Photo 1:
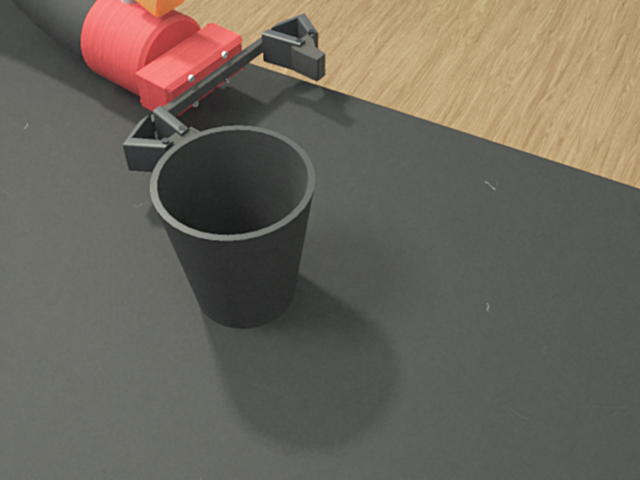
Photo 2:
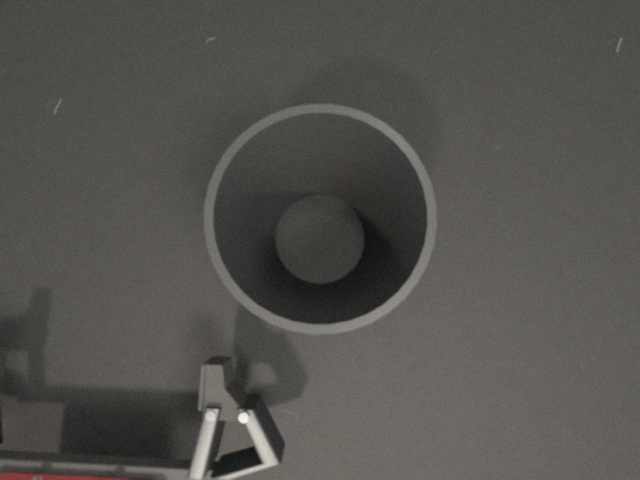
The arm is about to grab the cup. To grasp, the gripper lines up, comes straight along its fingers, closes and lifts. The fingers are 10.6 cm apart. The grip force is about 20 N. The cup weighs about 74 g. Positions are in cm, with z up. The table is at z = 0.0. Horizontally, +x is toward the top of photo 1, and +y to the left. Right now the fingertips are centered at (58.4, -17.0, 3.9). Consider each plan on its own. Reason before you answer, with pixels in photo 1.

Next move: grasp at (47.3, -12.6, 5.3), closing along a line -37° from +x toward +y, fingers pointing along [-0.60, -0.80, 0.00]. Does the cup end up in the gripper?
Open fingertips: (113, 270) and (243, 161)
Their height above the table: 5.3 cm
Way in: clear.
The fingers overlap it by 0.5 cm from their tips.
They only catch its edge, so the first finger pushes it aside.
Answer: No

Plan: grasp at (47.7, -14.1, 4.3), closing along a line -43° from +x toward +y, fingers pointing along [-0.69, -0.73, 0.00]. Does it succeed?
Open fingertips: (137, 271) and (275, 174)
Their height above the table: 4.3 cm
Way in: clear.
The fingers overlap it by 1.2 cm from their tips.
They meet a corner or a slope.
That's too steep for friction to hold.
Answer: No
